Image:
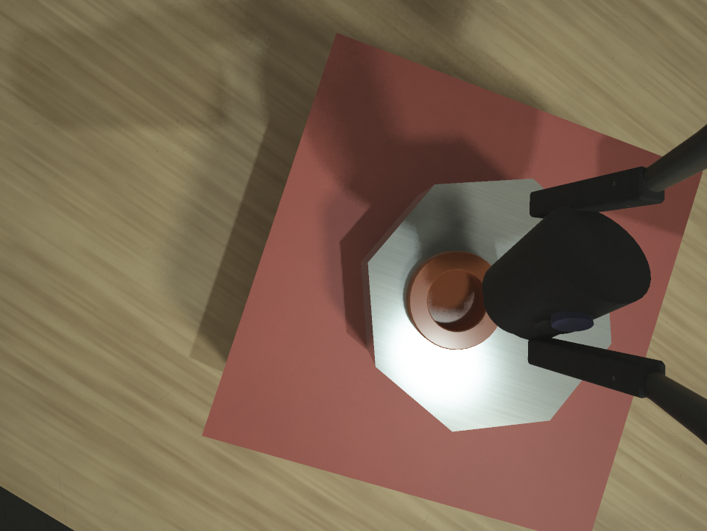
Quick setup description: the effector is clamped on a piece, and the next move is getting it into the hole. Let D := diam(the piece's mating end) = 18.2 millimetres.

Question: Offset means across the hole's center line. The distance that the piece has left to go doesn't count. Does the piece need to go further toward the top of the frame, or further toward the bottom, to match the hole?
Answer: Further toward the bottom
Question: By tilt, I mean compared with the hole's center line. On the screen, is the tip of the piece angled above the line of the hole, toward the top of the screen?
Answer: No
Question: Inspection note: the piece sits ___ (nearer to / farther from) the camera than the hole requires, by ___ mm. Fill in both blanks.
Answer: Farther from, 9.8 mm
